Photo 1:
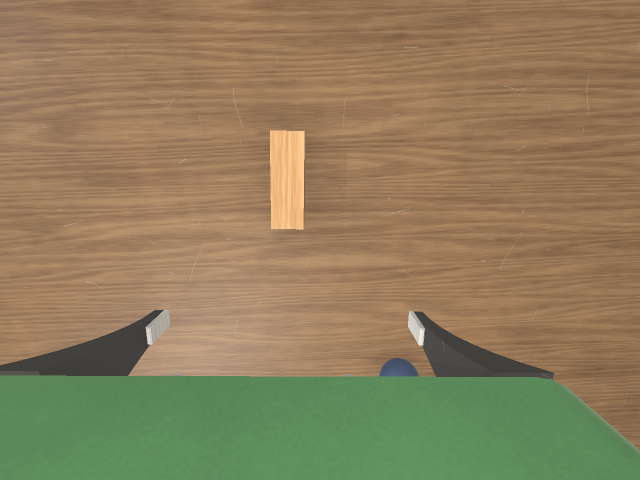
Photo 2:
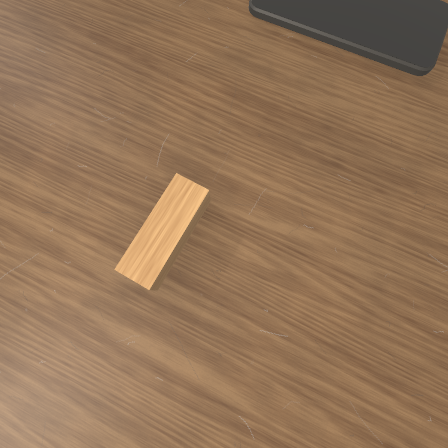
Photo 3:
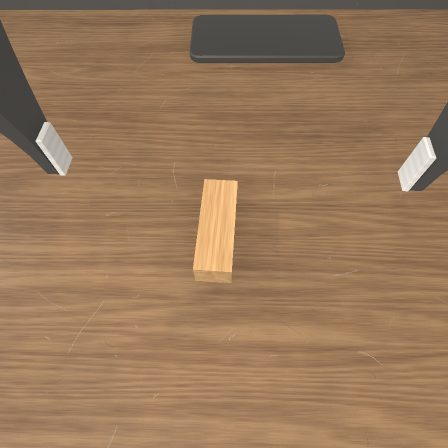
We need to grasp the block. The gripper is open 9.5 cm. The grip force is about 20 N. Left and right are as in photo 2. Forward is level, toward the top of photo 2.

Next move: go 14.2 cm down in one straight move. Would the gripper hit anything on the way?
Yes
